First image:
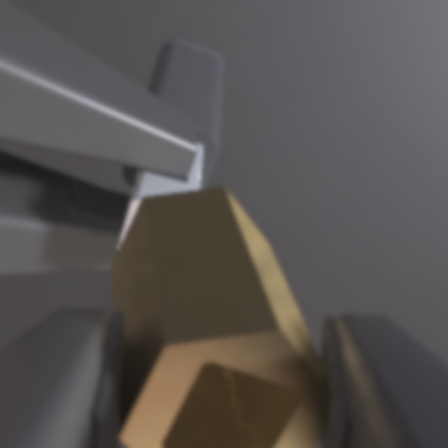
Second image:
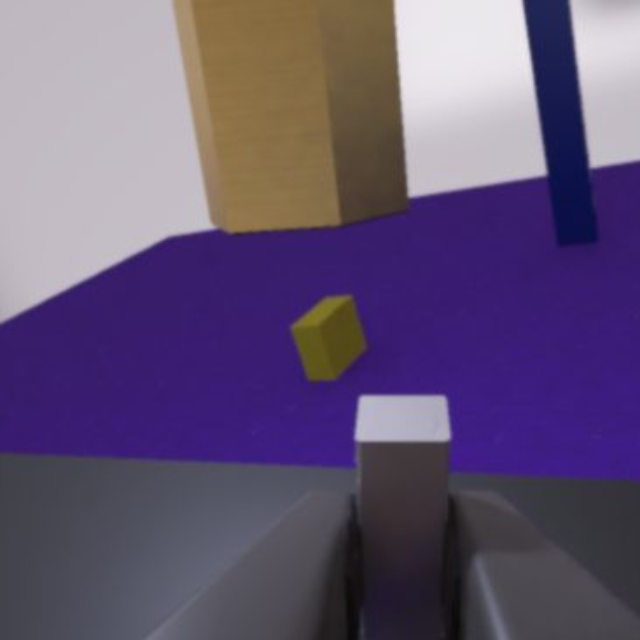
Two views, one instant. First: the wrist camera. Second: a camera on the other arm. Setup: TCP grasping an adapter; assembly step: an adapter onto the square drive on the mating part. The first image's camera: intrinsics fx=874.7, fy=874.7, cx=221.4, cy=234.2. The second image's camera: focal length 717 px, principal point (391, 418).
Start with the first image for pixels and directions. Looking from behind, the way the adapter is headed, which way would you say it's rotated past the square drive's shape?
Clockwise.
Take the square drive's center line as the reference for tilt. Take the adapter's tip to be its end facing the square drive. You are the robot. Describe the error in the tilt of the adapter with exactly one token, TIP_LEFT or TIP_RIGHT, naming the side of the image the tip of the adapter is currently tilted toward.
TIP_LEFT
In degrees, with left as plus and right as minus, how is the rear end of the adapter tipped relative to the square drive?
-9°
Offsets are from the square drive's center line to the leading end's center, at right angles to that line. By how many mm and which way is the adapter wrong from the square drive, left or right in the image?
6.4 mm right
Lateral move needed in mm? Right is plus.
-6.4 mm
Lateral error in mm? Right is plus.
6.4 mm
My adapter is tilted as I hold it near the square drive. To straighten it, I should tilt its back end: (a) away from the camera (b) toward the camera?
a
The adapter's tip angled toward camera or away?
away
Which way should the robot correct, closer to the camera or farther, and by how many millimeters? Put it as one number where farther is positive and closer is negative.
+11.0 mm
